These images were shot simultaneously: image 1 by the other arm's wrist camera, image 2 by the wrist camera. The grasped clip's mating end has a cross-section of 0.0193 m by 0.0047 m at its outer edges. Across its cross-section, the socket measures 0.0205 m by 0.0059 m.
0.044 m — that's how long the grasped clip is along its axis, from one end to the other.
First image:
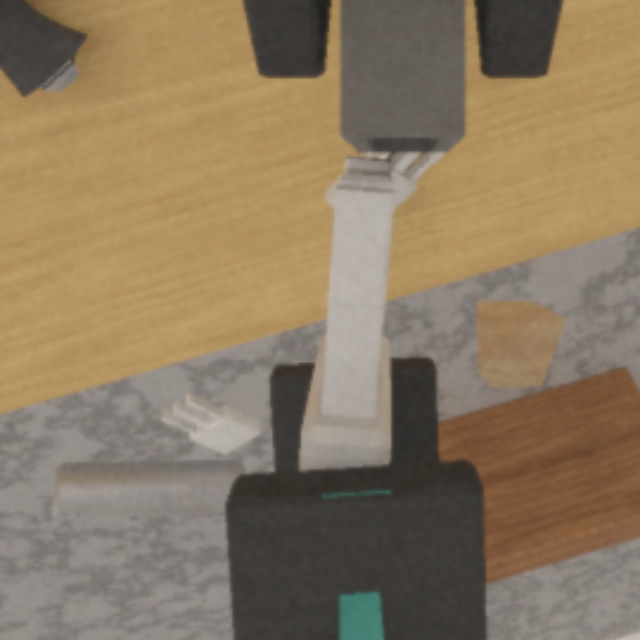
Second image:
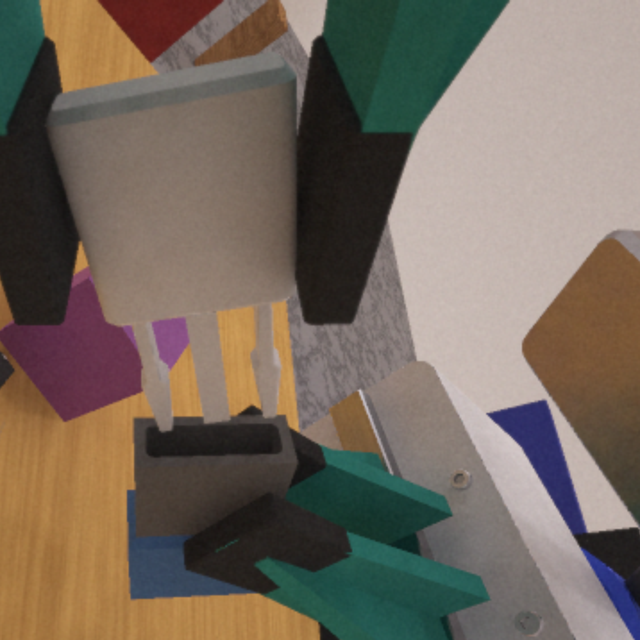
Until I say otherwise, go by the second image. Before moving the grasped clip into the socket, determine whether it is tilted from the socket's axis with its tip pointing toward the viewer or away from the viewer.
Toward

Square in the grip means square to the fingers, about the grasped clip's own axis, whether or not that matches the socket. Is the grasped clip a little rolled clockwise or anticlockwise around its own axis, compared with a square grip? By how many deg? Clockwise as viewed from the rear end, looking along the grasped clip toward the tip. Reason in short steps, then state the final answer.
Across its tip, its midline runs from (159, 420) to (274, 405)
Square in the fingers, that would run from (159, 419) to (274, 406)
So it's rolled about 2° anticlockwise
=> 2° anticlockwise

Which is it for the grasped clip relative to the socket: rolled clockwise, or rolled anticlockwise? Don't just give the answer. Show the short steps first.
Across its tip, its midline runs from (159, 420) to (274, 405)
Matched to the socket, that would run from (159, 422) to (274, 404)
So it's rolled about 2° clockwise
=> Clockwise

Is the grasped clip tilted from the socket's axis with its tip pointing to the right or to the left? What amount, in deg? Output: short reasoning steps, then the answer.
Tip at (216, 413)
30 mm back along its center line: (187, 222)
If it were straight, that would be at (245, 230)
The difference has a component of 59.1 px to the left
At about 9.17 px/mm, that's 59.1 / 9.17 = 6.4 mm
Its rear end leans asin(6.4 / 30) = 12° that way, so its tip points to the right
=> 12° right

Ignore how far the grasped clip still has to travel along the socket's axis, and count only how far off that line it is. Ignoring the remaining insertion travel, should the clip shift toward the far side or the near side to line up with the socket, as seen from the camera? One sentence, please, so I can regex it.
It should shift toward the near side.

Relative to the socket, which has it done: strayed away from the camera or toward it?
away
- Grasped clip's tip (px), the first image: (367, 172)
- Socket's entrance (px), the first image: (402, 146)
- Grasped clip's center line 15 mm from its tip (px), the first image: (355, 325)
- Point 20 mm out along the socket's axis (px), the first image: (402, 362)
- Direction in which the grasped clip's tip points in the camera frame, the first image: [0.09, -0.96, -0.26]
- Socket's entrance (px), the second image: (213, 439)
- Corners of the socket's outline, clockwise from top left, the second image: (144, 426), (276, 423), (284, 453), (145, 457)
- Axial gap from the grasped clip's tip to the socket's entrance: 2.4 mm
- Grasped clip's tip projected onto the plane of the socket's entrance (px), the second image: (214, 423)
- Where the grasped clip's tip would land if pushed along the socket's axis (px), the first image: (367, 146)

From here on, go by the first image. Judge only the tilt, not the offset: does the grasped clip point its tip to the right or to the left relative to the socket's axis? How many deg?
5° right

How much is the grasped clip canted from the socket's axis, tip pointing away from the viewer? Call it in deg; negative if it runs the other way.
-12

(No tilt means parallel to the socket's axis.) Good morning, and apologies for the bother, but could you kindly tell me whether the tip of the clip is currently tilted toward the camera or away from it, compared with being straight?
Toward
